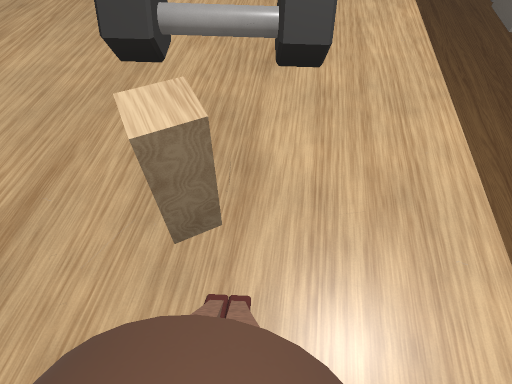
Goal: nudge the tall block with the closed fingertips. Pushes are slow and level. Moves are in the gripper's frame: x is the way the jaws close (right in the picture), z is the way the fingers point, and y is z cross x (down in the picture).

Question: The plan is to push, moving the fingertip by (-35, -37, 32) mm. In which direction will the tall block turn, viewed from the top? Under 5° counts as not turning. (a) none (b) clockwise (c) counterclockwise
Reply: b

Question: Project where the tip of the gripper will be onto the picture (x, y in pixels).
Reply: (171, 215)

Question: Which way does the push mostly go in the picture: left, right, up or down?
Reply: up

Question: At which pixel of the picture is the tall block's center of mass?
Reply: (178, 172)

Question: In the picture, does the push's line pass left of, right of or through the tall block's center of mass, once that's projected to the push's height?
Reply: Left of it

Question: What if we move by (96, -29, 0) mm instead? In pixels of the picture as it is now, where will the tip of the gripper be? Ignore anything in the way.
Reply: (447, 258)
